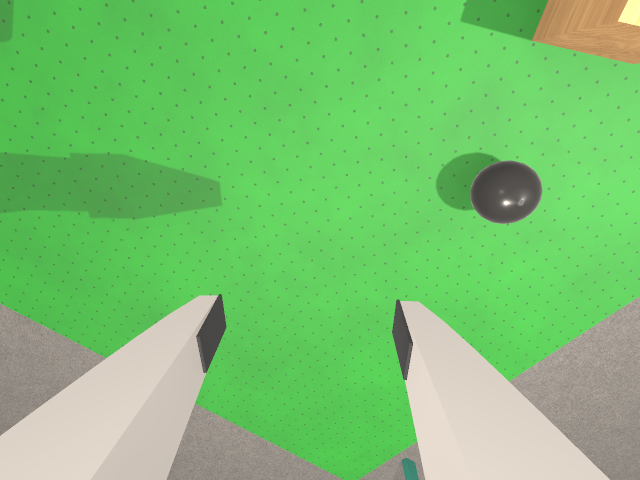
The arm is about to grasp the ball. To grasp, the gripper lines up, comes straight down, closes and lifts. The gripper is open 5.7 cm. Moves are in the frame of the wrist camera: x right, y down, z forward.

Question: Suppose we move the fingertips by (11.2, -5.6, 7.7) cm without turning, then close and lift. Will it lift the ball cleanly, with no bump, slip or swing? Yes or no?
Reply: Yes

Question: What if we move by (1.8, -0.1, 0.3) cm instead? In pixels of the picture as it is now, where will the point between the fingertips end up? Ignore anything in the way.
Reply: (360, 307)

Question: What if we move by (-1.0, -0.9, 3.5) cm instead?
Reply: (288, 276)

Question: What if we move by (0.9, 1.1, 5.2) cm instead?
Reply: (330, 312)

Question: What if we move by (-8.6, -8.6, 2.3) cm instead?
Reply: (99, 88)

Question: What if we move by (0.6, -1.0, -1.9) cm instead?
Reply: (326, 293)

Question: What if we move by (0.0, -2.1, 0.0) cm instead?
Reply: (308, 251)

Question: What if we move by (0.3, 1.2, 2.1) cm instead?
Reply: (316, 330)

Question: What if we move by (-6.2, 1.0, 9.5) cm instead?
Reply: (215, 294)
